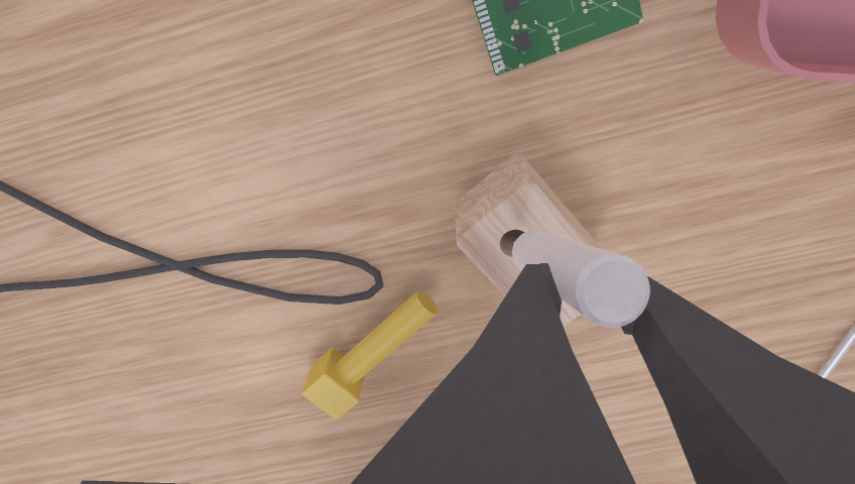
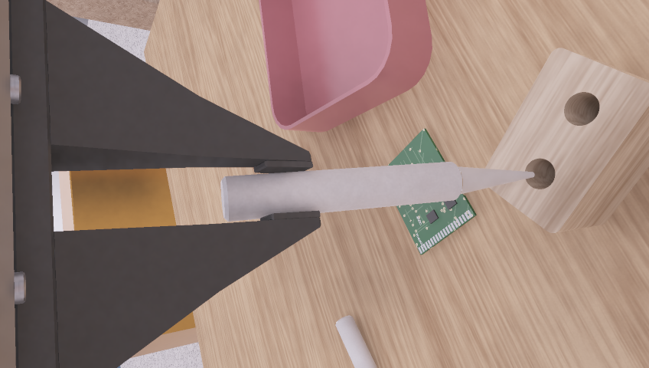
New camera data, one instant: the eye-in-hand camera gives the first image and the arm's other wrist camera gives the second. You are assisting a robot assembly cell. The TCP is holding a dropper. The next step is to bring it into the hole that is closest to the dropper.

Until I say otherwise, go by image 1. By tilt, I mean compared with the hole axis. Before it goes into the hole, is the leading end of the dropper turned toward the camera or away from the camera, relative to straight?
away
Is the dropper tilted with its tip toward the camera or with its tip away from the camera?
It's tilted 18.5° with its tip away from the camera.
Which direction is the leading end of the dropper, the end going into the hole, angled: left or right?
left
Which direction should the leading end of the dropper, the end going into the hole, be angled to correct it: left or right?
right
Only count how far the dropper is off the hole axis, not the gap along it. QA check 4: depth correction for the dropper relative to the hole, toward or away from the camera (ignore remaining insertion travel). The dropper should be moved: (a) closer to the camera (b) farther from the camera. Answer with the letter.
b
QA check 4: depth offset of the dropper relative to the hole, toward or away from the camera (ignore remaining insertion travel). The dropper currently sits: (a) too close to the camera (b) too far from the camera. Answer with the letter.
a
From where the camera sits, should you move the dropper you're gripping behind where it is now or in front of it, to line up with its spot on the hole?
Behind
